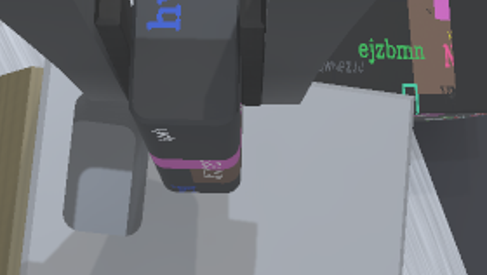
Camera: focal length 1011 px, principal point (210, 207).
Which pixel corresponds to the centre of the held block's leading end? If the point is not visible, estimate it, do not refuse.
(203, 120)
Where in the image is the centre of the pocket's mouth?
(108, 163)
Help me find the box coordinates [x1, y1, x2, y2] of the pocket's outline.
[60, 88, 154, 237]
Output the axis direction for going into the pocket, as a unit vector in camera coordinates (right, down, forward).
[-0.19, 0.11, 0.98]
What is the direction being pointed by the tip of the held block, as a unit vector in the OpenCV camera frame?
[0.03, 0.15, 0.99]
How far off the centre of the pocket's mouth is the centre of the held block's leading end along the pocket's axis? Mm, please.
Unclear from nearly end-on: roughly 6 to 22 mm. A look from the side would settle it.
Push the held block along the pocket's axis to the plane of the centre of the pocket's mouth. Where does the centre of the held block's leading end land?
(184, 141)
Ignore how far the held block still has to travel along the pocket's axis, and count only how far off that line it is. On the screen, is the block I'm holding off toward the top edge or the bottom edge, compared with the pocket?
top
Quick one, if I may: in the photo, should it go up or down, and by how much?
Down, 4 mm
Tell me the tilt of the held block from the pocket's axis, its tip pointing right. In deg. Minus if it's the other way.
13
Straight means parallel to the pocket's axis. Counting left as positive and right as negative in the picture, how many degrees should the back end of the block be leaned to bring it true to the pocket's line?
-13°
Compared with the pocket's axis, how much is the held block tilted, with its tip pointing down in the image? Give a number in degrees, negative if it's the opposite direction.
2
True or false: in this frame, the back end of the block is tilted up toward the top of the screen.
True
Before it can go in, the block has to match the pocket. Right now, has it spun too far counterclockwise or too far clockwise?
counterclockwise
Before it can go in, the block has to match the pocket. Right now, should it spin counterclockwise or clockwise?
clockwise
